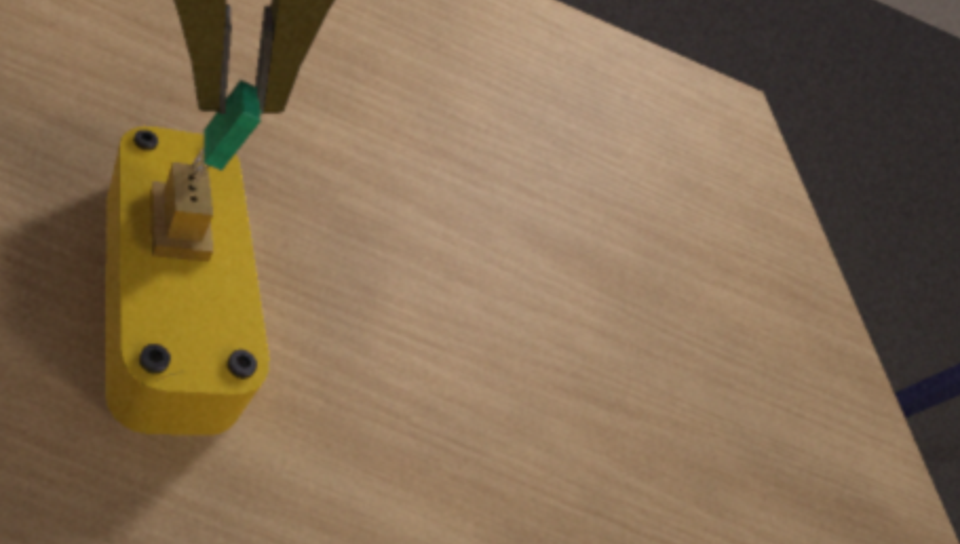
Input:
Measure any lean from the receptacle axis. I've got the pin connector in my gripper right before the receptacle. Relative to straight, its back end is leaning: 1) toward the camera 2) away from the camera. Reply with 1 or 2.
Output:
2
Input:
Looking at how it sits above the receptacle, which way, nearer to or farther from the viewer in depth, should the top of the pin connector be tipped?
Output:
Toward the viewer
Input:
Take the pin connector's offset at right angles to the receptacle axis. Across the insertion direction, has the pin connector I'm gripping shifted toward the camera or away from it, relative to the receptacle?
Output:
It has shifted away from the camera.
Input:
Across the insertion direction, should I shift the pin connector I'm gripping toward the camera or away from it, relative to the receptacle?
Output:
I should shift it toward the camera.
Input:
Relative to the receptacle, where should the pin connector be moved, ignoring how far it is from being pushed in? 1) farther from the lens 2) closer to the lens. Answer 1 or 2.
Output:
2
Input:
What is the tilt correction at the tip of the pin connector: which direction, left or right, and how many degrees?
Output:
Right, 14°
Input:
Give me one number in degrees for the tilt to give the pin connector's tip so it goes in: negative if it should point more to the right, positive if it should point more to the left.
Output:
-14°
